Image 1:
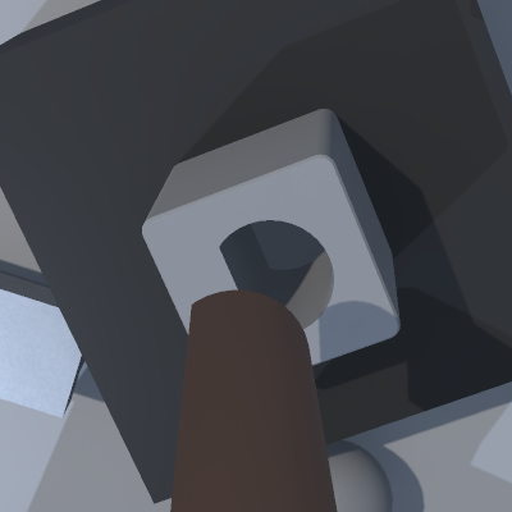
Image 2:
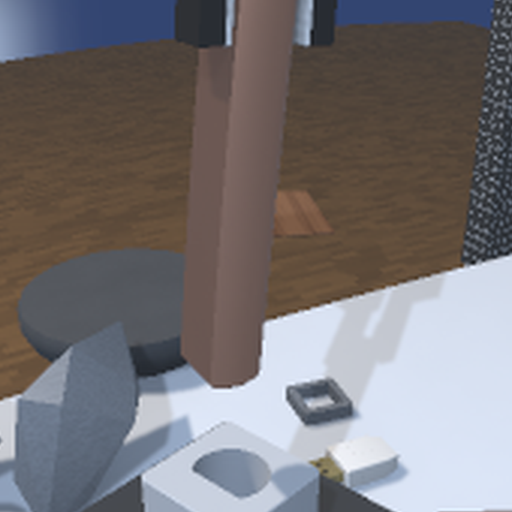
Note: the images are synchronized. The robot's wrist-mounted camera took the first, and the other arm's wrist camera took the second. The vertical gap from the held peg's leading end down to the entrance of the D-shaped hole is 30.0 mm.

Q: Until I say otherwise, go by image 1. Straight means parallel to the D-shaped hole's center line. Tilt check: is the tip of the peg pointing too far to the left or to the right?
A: left
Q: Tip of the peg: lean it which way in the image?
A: Right
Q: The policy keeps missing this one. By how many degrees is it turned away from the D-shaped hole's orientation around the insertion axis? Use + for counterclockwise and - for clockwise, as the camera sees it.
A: -20°
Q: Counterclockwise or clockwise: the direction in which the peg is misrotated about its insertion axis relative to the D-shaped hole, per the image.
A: clockwise
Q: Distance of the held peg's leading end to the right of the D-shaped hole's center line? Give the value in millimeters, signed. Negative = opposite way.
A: -3
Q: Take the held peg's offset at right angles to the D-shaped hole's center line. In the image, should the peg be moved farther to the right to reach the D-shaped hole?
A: Yes
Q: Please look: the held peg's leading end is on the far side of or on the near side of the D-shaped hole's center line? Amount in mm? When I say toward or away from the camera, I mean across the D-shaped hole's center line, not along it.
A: 0 mm
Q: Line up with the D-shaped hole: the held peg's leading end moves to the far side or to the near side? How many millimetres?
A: 0 mm
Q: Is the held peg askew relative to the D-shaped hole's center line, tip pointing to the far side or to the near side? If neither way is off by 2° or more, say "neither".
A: Far side
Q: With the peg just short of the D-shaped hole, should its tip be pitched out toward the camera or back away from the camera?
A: Out toward the camera
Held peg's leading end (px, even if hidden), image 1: (236, 356)
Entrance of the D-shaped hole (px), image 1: (271, 279)
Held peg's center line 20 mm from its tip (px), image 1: (237, 424)
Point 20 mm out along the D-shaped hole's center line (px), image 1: (263, 332)
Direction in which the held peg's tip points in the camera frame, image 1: [-0.06, -0.21, 0.98]
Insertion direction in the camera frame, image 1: [0.04, -0.25, 0.97]
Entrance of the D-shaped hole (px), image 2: (230, 473)
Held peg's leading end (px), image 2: (216, 370)
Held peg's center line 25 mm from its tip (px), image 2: (223, 266)
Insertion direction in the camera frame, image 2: [-0.05, 0.82, 0.57]
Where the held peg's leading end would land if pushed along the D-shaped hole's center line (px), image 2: (218, 474)
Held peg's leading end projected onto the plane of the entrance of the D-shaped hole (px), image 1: (253, 273)
